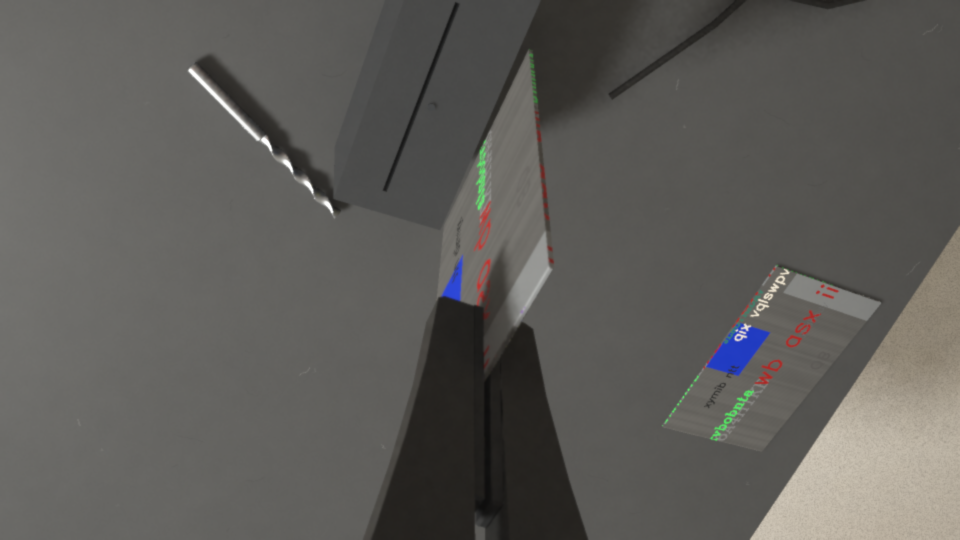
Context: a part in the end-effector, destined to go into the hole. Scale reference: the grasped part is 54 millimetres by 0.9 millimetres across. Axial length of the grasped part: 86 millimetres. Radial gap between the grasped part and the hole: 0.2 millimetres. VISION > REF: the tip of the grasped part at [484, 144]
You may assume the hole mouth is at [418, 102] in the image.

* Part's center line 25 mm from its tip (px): [483, 195]
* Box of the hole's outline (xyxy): [383, 6, 458, 188]
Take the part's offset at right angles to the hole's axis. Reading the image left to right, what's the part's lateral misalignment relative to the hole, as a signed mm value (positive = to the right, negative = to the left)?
+13 mm
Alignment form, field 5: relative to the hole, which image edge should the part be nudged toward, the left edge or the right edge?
Left edge
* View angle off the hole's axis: 21 deg
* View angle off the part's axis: 27 deg
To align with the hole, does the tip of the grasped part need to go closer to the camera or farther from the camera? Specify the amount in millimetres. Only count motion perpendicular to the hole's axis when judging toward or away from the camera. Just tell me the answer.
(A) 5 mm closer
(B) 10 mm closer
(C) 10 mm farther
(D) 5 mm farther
B
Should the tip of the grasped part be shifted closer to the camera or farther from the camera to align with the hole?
Closer
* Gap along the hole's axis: 14 mm
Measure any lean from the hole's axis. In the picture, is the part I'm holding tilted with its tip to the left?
No
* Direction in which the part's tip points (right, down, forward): [0.02, -0.60, 0.80]
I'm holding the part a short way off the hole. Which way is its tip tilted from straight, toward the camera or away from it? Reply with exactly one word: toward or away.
toward
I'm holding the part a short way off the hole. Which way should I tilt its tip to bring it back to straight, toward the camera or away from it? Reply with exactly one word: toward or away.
away
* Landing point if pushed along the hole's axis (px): [476, 123]
